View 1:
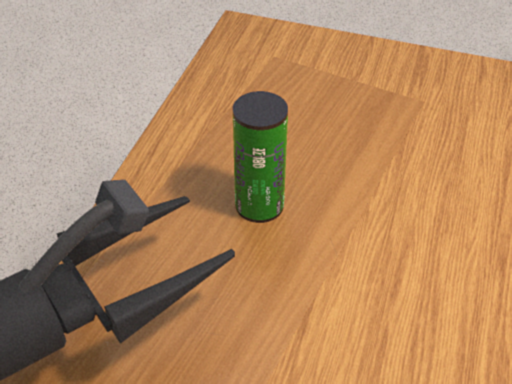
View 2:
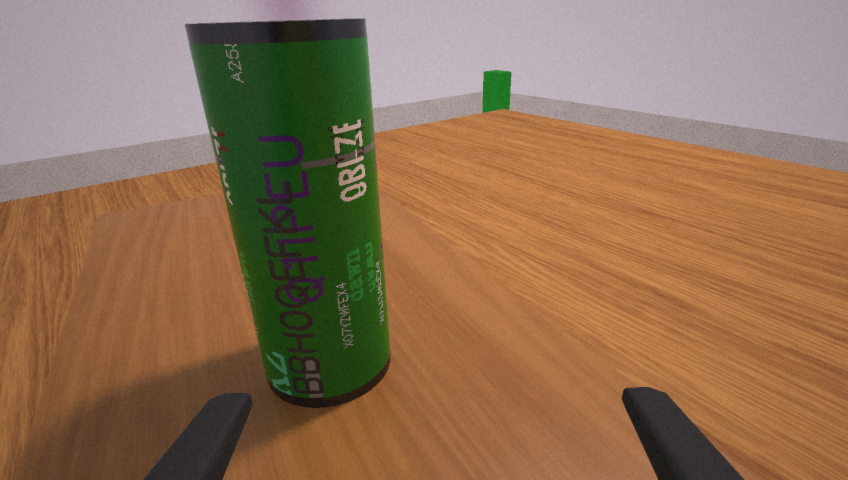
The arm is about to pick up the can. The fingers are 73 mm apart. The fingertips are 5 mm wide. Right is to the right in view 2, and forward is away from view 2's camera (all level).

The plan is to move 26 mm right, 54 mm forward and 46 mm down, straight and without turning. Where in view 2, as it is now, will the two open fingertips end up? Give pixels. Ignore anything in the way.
(405, 380) and (616, 377)

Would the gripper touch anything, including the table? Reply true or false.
true

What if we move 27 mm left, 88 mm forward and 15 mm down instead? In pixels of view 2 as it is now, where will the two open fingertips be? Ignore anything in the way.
(266, 258) and (455, 254)

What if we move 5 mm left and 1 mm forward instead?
(229, 395) and (594, 390)

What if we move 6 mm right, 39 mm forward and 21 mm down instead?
(331, 351) and (580, 347)

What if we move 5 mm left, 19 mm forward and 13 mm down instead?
(267, 381) and (563, 376)

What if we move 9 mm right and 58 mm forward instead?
(344, 258) and (579, 253)
